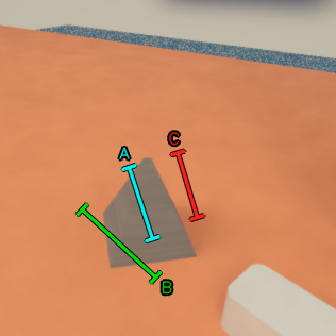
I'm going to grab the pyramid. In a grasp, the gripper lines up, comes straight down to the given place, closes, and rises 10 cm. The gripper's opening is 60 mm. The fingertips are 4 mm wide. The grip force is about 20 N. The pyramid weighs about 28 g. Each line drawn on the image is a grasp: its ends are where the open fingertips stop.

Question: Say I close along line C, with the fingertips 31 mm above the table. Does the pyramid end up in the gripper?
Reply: No.
